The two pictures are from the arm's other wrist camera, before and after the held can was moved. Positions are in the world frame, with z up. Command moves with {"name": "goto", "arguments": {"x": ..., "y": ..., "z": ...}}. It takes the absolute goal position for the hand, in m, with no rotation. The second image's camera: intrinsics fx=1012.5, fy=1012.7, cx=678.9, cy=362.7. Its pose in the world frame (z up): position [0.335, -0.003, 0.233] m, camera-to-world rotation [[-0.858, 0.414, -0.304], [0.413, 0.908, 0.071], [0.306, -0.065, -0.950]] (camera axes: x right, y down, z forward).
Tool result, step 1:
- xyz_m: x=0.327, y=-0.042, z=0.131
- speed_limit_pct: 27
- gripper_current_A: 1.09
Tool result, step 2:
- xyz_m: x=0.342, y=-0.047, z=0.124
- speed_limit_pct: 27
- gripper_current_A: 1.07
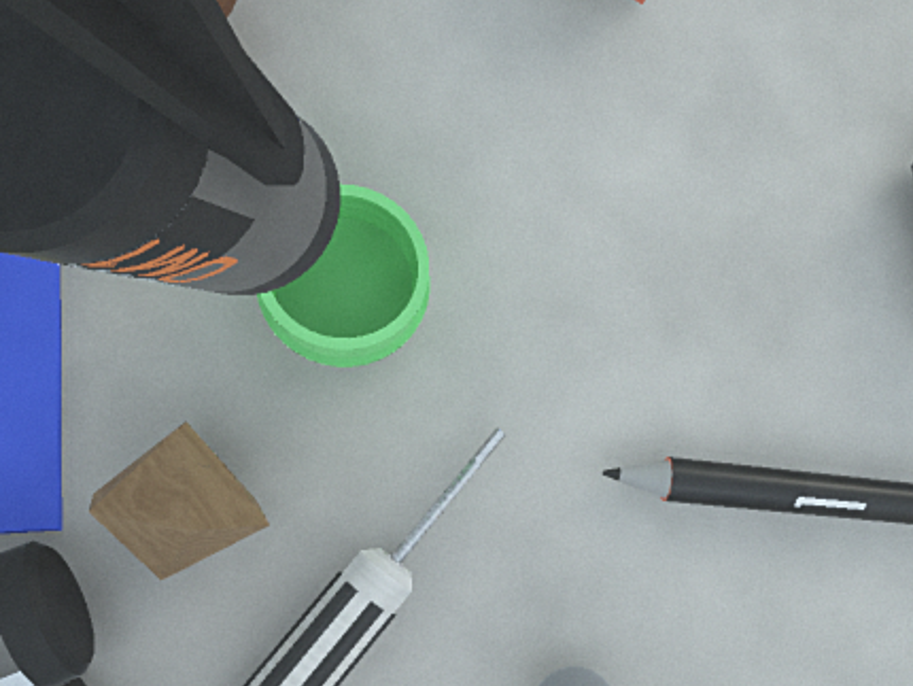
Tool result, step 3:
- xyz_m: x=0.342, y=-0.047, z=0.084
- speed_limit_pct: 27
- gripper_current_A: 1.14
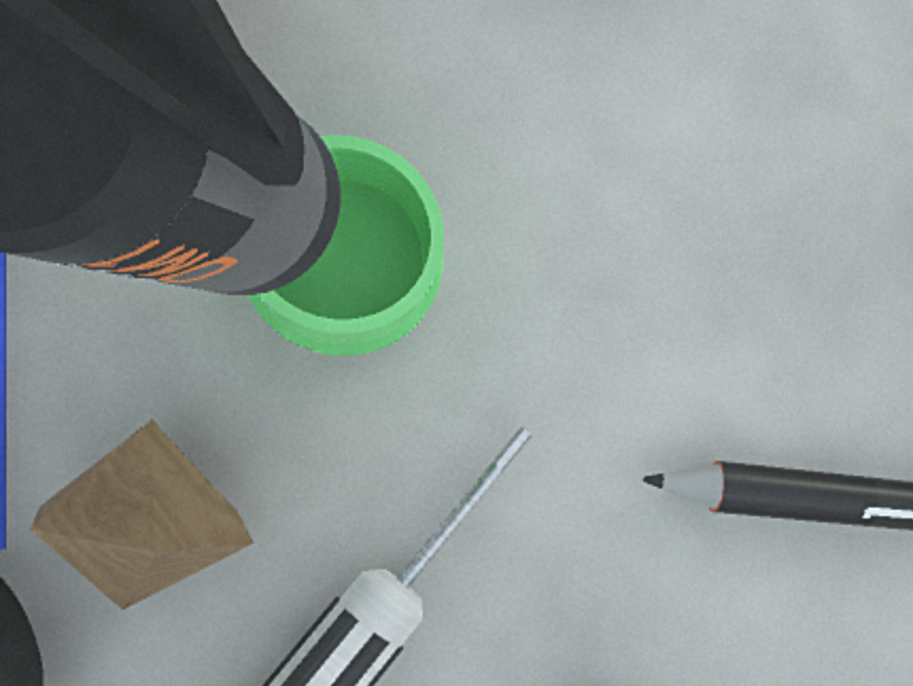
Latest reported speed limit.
27%
